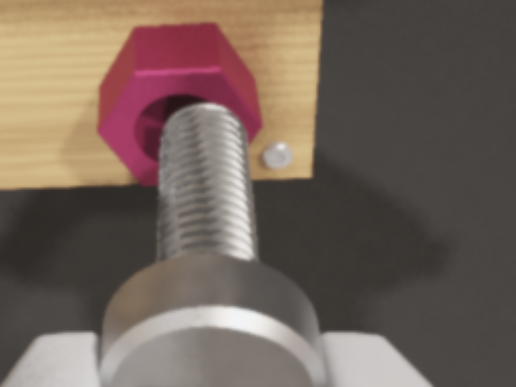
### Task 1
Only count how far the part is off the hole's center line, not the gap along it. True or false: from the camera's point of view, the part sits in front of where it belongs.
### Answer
False
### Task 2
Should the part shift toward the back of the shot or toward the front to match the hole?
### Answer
Toward the front
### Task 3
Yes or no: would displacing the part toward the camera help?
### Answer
Yes
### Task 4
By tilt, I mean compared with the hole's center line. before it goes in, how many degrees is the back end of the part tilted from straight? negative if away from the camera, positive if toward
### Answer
+3°
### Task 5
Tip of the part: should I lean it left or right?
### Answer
Left.
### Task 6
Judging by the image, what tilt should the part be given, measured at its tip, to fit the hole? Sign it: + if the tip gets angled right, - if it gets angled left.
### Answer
-2°
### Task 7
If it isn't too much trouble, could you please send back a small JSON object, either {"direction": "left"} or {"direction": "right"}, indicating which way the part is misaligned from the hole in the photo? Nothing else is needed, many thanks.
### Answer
{"direction": "right"}
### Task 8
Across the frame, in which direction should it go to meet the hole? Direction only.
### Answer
left
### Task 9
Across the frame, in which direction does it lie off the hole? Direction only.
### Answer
right
